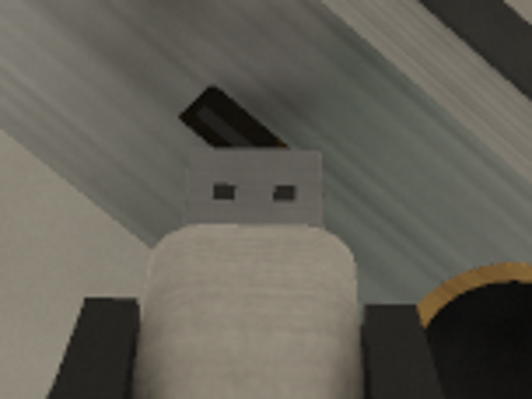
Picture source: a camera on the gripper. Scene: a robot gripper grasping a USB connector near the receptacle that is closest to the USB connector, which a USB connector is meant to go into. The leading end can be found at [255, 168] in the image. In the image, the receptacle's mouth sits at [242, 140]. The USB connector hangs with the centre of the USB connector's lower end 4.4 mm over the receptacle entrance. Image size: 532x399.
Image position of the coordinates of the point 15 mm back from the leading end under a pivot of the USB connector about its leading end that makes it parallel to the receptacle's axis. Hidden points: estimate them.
[249, 303]

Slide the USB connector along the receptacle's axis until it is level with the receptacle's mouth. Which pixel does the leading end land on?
[256, 135]

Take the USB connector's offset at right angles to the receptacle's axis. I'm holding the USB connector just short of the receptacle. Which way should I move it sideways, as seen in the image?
Left.

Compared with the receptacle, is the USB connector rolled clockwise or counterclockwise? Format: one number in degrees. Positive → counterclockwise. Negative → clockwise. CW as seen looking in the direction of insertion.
42

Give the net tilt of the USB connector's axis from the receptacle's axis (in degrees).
1
